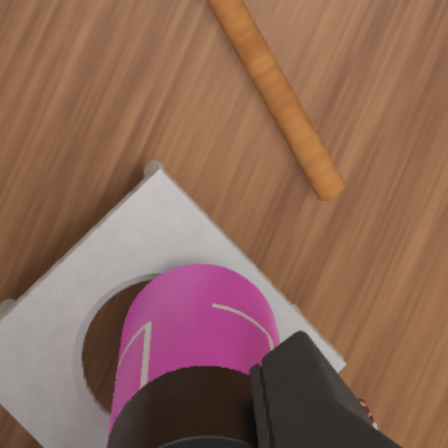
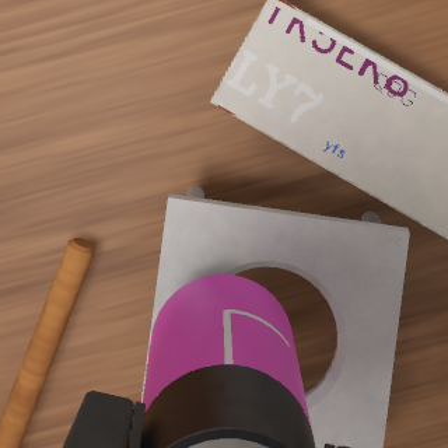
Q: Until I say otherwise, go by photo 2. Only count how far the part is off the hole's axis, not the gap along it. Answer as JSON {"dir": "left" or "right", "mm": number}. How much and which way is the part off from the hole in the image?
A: {"dir": "left", "mm": 10.8}
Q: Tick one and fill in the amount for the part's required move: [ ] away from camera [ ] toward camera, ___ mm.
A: Away from camera, 1.5 mm
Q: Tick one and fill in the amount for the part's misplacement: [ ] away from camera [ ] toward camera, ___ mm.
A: Toward camera, 1.5 mm
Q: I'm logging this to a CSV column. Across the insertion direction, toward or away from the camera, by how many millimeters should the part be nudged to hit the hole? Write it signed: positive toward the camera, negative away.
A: -1.5
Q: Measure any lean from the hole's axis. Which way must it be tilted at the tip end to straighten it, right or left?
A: right
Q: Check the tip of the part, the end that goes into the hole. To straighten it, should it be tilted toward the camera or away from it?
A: Away from it
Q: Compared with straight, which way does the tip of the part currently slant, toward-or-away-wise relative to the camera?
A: Toward the camera
